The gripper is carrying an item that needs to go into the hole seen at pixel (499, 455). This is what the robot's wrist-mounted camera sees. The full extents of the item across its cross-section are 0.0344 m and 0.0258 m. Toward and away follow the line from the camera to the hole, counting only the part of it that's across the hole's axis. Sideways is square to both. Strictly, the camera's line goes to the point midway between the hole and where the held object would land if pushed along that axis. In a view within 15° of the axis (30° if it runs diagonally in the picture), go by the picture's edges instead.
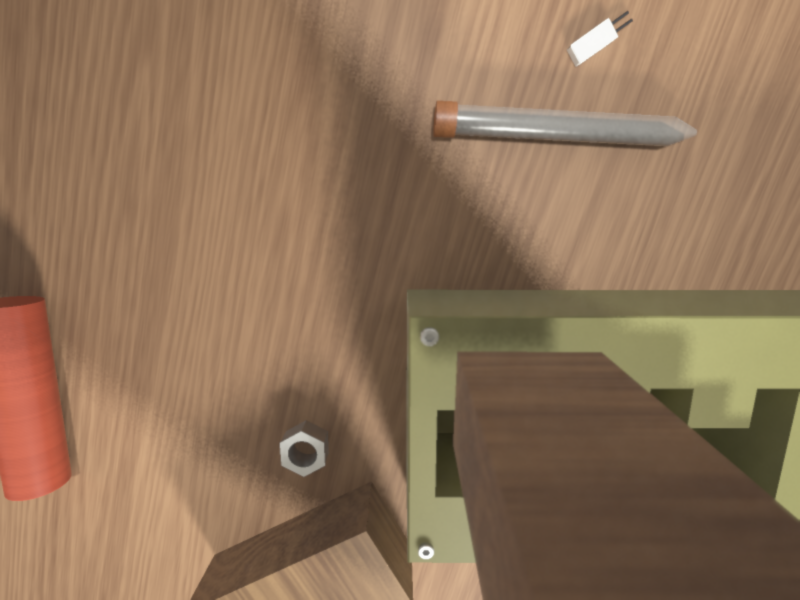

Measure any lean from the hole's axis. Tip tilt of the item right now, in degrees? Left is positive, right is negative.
-2°
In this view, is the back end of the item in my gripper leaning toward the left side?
Yes
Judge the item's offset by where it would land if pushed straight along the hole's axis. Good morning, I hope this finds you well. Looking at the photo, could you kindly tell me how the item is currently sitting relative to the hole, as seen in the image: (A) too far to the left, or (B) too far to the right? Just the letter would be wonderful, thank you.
B
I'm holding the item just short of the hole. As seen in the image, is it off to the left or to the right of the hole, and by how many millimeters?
To the right, 12 mm
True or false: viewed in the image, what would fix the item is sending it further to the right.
False
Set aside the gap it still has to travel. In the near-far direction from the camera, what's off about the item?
It's too near the camera.
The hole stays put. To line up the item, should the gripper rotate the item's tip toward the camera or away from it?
Rotate the tip 3° away from the camera.
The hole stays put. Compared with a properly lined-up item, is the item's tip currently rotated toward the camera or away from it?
The tip is rotated 3° toward the camera.
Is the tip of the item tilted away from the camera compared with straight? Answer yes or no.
no
